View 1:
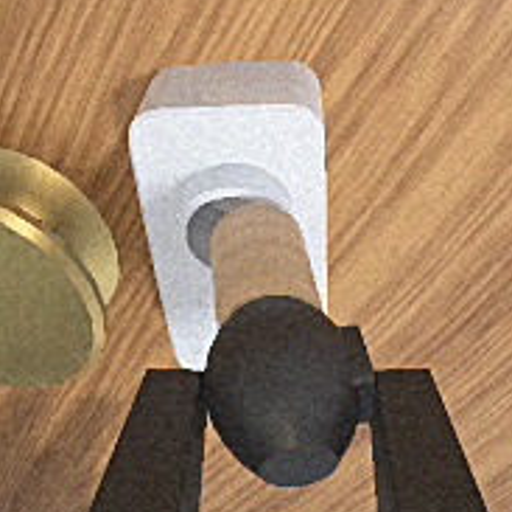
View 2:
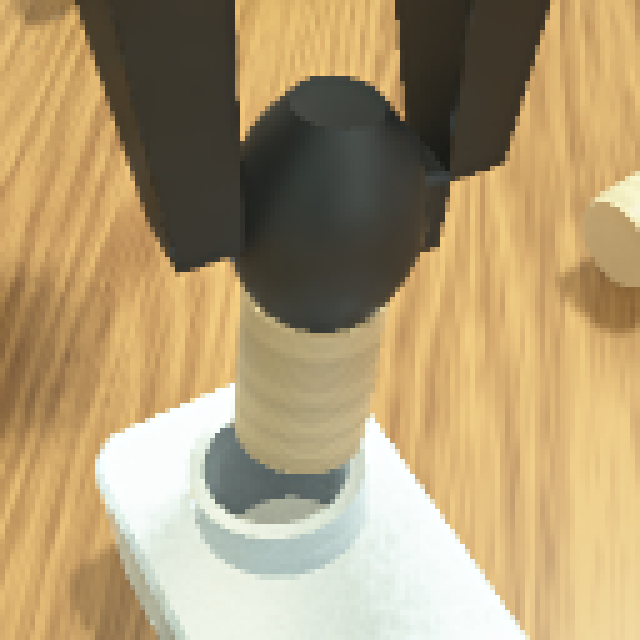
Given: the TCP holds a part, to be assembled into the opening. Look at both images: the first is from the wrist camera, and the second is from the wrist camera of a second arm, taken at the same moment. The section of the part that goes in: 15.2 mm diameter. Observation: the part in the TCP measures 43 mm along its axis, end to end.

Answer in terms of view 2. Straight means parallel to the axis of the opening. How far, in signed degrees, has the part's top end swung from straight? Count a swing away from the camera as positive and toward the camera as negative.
+3.0°
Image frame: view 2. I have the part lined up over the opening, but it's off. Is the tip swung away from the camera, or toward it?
Toward the camera.
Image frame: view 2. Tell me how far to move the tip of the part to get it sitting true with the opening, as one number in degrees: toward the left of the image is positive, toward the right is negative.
-8.5°
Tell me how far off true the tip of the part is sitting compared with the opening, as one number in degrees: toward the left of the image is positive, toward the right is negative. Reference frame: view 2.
8.5°
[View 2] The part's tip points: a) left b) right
a
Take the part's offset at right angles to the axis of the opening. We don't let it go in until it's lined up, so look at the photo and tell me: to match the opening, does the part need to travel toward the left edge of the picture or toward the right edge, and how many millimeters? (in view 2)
Toward the left edge, 3.1 mm
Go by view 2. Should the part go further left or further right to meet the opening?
left
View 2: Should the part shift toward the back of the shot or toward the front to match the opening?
Toward the front
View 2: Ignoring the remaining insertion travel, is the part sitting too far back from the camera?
Yes.
